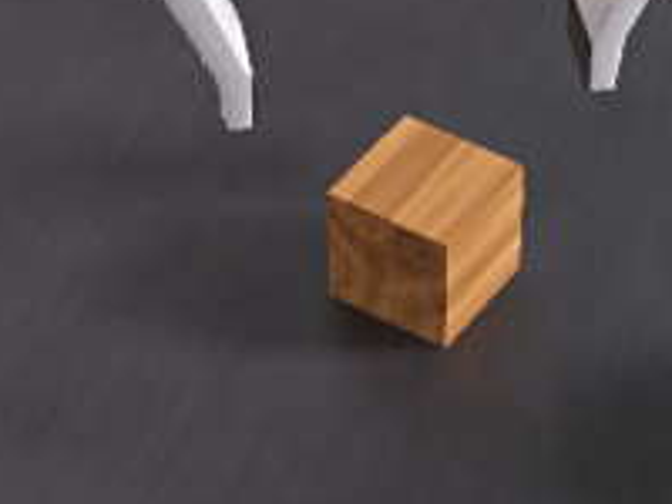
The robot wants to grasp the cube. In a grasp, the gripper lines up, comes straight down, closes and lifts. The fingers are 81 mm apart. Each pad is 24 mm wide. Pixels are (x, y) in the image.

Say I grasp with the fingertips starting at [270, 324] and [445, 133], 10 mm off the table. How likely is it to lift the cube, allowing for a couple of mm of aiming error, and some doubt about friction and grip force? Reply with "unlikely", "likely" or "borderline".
likely
